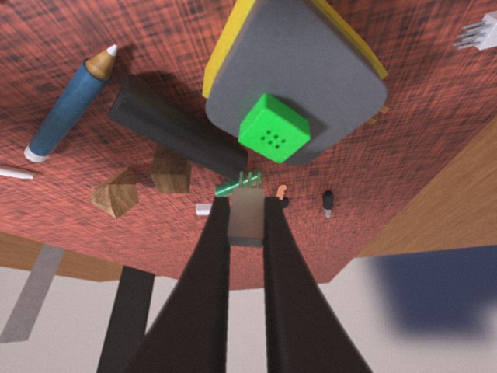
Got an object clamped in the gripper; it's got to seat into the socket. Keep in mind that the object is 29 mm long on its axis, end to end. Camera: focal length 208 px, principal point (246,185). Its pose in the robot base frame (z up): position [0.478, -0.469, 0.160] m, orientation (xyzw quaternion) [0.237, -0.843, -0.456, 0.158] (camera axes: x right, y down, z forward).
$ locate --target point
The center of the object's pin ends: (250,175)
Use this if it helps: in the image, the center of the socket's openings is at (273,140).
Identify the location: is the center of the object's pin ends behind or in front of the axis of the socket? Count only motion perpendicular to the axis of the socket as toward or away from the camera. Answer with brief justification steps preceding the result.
Tip at (250,175), socket at (273,140)
Gap along the axis ≈ 6.3 mm
Pushed straight in, it lands at (251,164)
Its miss has a component of 24.7 px away from the viewer
Scale that way ≈ 1.8 px/mm
Offset = 24.7 / 1.8 = 13.7 mm
Answer: Behind
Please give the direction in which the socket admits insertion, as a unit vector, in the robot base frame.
[-0.14, 0.00, -0.99]
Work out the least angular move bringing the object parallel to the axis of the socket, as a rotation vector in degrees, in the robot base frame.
[0, 0, 0]
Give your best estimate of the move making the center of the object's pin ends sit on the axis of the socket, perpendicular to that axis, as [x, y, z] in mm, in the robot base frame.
[0.7, -16.3, -0.1]
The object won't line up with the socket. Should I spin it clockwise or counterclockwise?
Spin it 33° clockwise.
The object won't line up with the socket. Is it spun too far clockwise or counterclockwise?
It's spun 33° too far counterclockwise.
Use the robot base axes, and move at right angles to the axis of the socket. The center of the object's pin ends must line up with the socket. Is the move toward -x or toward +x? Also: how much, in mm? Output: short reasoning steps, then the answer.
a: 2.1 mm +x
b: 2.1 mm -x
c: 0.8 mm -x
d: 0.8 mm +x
Move to the right ≈ 8.7 mm, along [-0.81, -0.57, 0.11]
Move away from the viewer ≈ -13.7 mm, along [-0.57, 0.82, 0.08]
x: 8.7 × -0.81 + -13.7 × -0.57 = 0.8 mm
Answer: d
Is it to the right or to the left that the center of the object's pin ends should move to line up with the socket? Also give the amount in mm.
8.7 mm right
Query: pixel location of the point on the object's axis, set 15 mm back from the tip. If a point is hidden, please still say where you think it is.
(247,207)
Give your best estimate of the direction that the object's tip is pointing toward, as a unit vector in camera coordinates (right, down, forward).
[0.07, -0.80, 0.60]
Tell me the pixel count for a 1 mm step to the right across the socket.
2.7
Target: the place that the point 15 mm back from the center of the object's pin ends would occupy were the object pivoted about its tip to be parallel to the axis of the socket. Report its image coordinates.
(247,207)
